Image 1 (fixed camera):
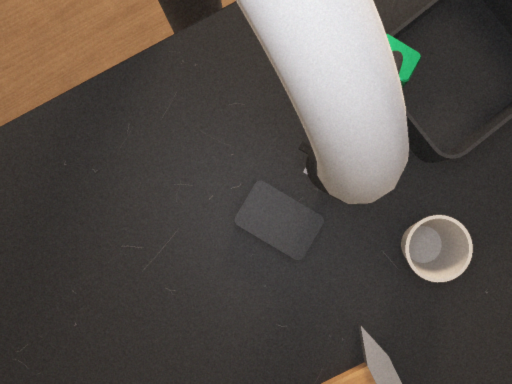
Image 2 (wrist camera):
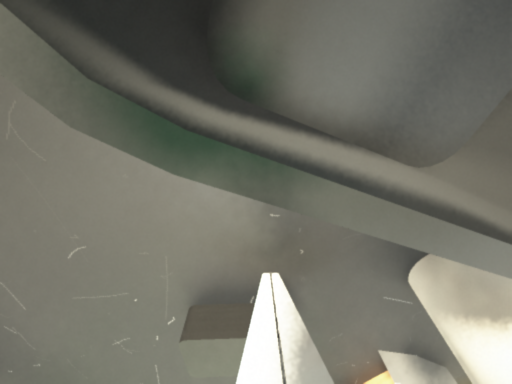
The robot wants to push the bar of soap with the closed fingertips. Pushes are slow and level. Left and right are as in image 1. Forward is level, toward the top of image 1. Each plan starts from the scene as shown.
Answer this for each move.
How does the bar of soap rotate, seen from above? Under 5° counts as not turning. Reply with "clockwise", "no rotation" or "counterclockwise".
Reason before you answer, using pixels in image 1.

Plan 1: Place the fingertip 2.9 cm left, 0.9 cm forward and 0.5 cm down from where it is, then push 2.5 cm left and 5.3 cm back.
Center of mass: (278, 220)
Path: (303, 165) to (281, 212)
Looking along the push, its line passes 0.1 cm right of the center of mass.
That leaves almost no lever to turn it.
Answer: no rotation

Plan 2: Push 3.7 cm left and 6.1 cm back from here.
Center of mass: (278, 220)
Path: (329, 173) to (297, 228)
Looking along the push, its line passes 2.2 cm left of the center of mass.
Pushing on the left turns it clockwise.
Answer: clockwise

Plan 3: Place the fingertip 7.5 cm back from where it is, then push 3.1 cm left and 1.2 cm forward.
Center of mass: (278, 220)
Path: (329, 240) to (301, 229)
The line of the push goes through the center of mass.
That leaves almost no lever to turn it.
Answer: no rotation

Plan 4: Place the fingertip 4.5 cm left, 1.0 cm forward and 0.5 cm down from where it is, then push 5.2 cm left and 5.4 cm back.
Center of mass: (278, 220)
Path: (288, 164) to (242, 212)
Looking along the push, its line passes 3.5 cm right of the center of mass.
Pushing on the right turns it counterclockwise.
Answer: counterclockwise

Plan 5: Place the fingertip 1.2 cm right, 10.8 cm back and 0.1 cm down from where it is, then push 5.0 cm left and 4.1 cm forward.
Center of mass: (278, 220)
Path: (340, 269) to (295, 232)
Looking along the push, its line passes 0.1 cm right of the center of mass.
That leaves almost no lever to turn it.
Answer: no rotation

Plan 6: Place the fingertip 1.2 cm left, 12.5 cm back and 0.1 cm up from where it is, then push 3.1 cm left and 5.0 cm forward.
Center of mass: (278, 220)
Path: (318, 285) to (291, 240)
The line of the push goes through the center of mass.
That leaves almost no lever to turn it.
Answer: no rotation

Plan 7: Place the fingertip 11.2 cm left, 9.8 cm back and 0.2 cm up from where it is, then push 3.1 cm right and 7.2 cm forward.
Center of mass: (278, 220)
Path: (229, 261) to (257, 196)
Looking along the push, its line passes 3.3 cm left of the center of mass.
Pushing on the left turns it clockwise.
Answer: clockwise

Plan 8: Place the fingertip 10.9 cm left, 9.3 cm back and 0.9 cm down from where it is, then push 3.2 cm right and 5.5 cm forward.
Center of mass: (278, 220)
Path: (232, 256) to (261, 207)
Looking along the push, its line passes 2.4 cm left of the center of mass.
Pushing on the left turns it clockwise.
Answer: clockwise
